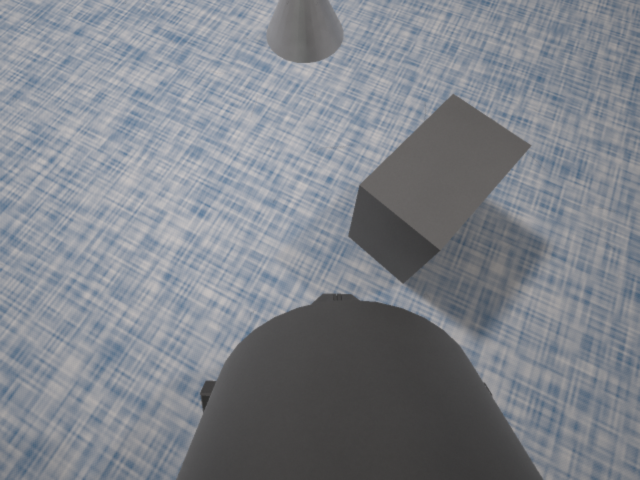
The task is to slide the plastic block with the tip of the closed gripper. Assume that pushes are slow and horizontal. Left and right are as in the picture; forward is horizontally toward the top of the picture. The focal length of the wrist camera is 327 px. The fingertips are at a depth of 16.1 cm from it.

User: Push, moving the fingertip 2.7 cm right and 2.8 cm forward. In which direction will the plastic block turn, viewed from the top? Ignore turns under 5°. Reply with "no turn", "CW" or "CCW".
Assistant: no turn

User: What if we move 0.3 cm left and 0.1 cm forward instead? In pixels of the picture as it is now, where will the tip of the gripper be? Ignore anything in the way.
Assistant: [330, 298]

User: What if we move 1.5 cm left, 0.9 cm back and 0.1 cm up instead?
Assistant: [305, 318]

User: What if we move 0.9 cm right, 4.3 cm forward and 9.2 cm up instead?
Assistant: [382, 83]

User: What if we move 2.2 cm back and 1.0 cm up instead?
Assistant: [338, 345]

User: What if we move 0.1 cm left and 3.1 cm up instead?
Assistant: [338, 287]
